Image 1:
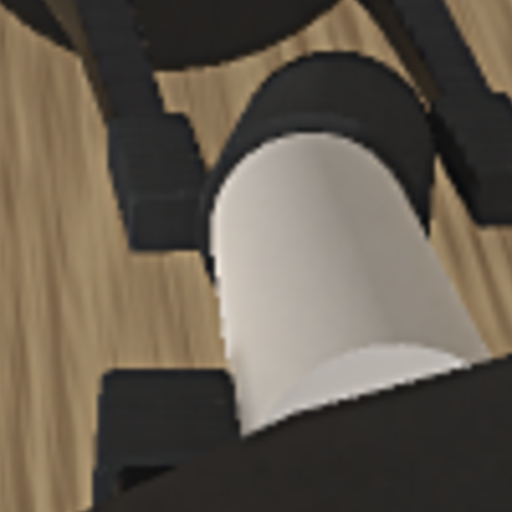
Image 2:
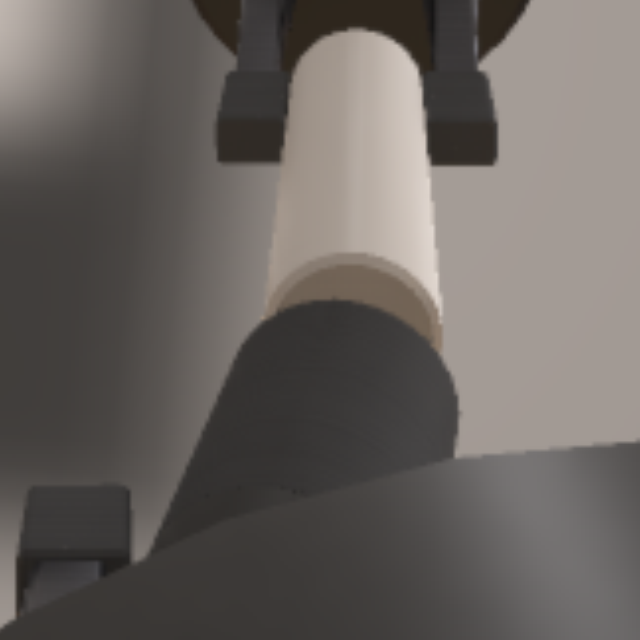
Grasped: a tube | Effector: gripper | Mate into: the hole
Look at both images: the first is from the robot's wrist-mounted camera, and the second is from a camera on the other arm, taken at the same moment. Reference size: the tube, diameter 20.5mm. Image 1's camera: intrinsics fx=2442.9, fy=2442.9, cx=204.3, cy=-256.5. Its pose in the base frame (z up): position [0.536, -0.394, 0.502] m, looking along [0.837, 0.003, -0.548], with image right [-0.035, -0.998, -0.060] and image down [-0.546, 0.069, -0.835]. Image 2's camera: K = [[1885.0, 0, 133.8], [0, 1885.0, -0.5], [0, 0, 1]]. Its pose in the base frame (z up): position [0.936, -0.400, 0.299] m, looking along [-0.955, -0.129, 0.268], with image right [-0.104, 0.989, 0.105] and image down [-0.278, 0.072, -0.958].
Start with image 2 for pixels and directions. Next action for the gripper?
Swing the tube's tail end 7° right, pivoting on its tip. Shift the tube 1 mm right and 2 mm to the far side. Then push it straight in.
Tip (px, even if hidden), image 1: [310, 230]
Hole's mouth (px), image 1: [312, 228]
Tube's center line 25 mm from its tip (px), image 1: [328, 286]
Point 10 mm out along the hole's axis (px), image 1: [306, 249]
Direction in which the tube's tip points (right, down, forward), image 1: [-0.02, -0.01, 1.00]
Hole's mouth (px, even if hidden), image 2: [342, 404]
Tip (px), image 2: [351, 338]
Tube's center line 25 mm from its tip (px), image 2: [353, 249]
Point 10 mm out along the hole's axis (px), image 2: [355, 363]
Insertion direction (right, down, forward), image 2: [-0.25, 0.27, -0.93]
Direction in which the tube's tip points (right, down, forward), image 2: [-0.12, 0.28, -0.95]
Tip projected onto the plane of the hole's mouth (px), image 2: [337, 384]
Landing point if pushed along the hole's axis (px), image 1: [317, 207]
